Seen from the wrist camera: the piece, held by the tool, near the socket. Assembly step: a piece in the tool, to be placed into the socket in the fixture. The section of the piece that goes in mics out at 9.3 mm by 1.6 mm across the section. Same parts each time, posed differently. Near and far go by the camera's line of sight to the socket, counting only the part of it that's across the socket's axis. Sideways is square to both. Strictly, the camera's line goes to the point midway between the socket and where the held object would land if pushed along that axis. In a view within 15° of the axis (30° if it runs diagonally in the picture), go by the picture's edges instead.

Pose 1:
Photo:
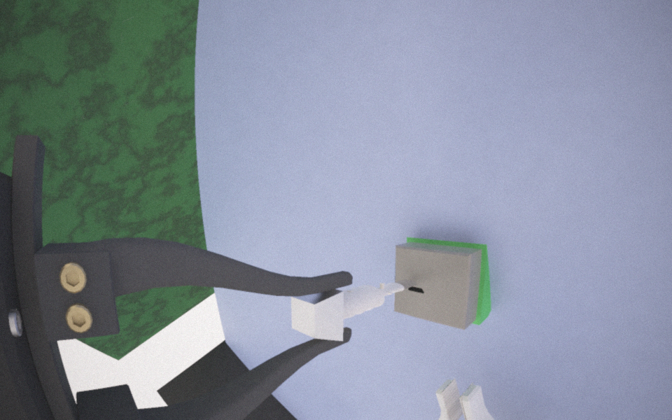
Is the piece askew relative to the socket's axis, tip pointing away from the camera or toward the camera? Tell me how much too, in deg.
away, 4°

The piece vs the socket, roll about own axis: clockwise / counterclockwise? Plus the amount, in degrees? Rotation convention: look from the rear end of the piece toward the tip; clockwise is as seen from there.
counterclockwise, 1°

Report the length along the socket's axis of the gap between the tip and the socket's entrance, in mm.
3 mm

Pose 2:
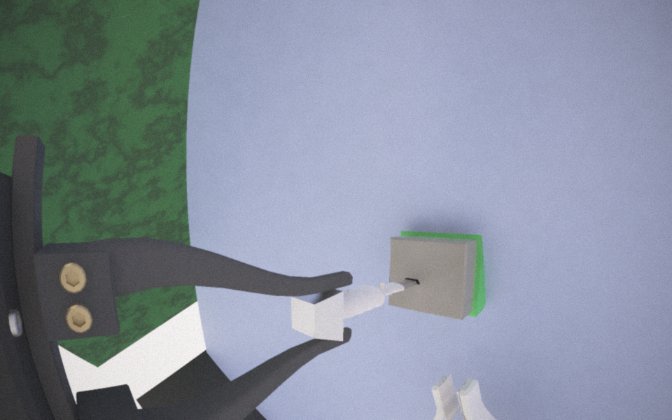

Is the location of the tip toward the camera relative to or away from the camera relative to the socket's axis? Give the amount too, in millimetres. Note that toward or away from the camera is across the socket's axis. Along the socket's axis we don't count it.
0 mm

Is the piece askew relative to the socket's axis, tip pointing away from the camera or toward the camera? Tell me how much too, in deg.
0°

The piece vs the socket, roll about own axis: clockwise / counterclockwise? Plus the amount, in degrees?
0°

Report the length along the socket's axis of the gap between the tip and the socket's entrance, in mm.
2 mm

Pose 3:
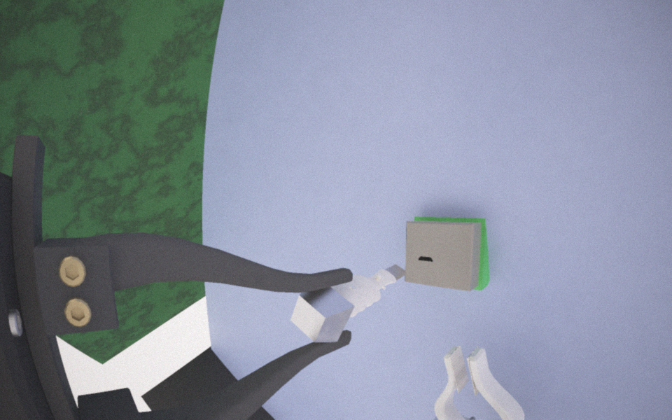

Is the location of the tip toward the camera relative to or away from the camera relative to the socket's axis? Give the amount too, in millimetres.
away, 1 mm

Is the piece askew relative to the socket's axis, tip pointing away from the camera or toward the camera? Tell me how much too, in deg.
away, 4°

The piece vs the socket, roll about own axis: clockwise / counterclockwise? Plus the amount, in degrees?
clockwise, 28°

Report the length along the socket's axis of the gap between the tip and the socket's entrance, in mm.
29 mm

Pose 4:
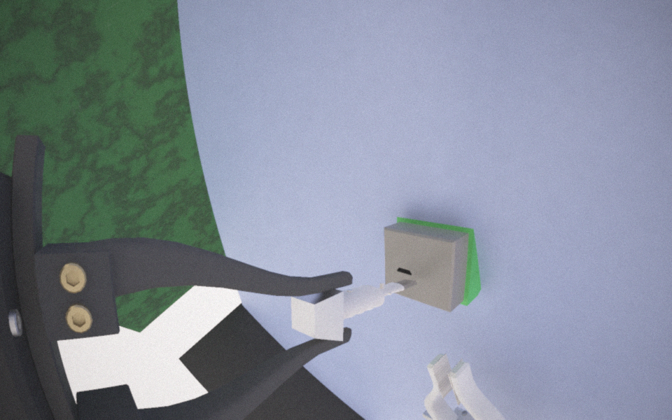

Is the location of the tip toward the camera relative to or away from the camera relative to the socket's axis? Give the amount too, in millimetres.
toward, 4 mm

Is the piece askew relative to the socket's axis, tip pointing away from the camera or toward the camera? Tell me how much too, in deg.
away, 11°

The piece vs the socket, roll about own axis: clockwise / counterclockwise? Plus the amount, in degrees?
counterclockwise, 5°

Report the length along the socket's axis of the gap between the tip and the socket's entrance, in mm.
5 mm
